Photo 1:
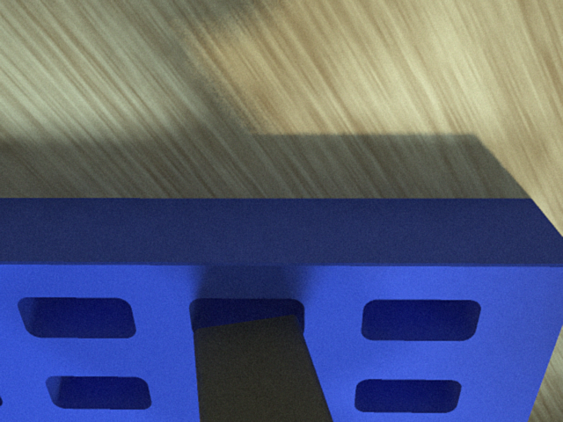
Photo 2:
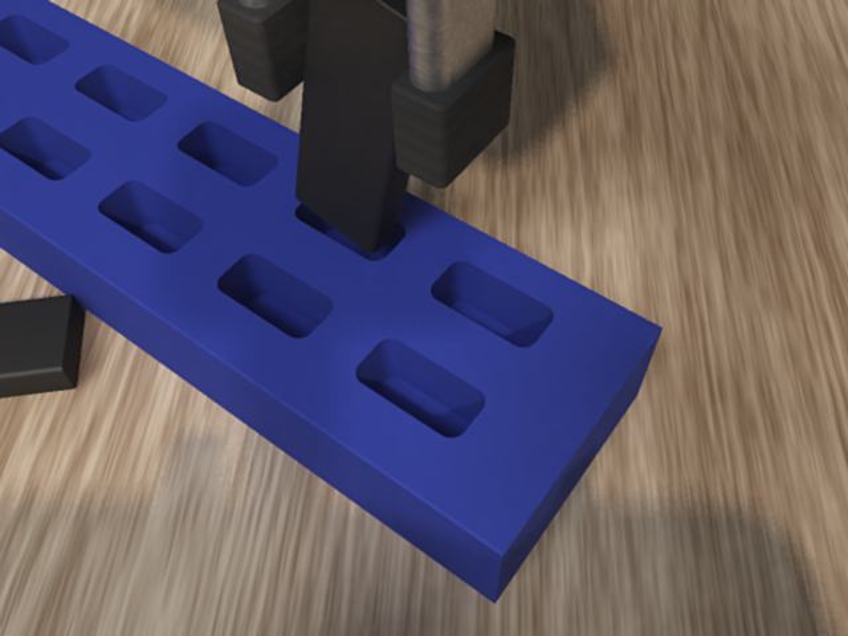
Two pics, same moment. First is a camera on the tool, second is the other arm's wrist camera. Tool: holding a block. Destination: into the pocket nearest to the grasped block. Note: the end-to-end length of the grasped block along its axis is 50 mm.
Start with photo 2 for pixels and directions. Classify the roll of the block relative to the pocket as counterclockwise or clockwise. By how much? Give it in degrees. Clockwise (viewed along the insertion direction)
0°

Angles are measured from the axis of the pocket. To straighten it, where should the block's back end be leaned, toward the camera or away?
It should be leaned away from the camera.

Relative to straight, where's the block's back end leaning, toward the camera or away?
It's leaning toward the camera.

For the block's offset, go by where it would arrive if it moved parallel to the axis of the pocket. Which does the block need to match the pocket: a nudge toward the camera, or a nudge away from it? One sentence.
It needs a nudge away from the camera.

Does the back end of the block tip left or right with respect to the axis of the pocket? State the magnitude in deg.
Right, 10°

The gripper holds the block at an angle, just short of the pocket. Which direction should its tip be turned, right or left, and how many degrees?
Right, 10 degrees

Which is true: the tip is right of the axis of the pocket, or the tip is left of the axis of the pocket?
Left

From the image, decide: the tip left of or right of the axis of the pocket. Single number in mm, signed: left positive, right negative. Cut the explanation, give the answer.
0.6
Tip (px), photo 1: [246, 337]
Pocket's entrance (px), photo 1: [247, 319]
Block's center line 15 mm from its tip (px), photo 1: [261, 407]
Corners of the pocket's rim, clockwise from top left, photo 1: [187, 298], [305, 298], [304, 340], [193, 339]
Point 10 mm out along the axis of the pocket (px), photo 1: [242, 362]
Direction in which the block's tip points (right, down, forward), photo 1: [-0.20, -0.48, 0.85]
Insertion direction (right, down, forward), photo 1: [0.02, -0.51, 0.86]
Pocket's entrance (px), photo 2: [349, 222]
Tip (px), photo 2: [345, 213]
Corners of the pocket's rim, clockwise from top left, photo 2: [289, 214], [324, 182], [411, 230], [377, 265]
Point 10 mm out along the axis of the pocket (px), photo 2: [344, 182]
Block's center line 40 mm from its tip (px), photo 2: [373, 40]
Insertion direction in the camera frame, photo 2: [0.02, 0.58, 0.82]
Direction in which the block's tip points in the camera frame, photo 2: [-0.18, 0.47, 0.86]
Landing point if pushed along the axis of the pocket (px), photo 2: [346, 226]
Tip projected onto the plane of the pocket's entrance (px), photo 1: [248, 323]

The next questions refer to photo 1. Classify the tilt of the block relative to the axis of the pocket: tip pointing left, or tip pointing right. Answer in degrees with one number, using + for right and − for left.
-13

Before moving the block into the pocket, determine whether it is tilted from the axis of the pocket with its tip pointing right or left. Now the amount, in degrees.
Left, 13°

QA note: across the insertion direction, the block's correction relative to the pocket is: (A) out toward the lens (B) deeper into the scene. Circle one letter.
A
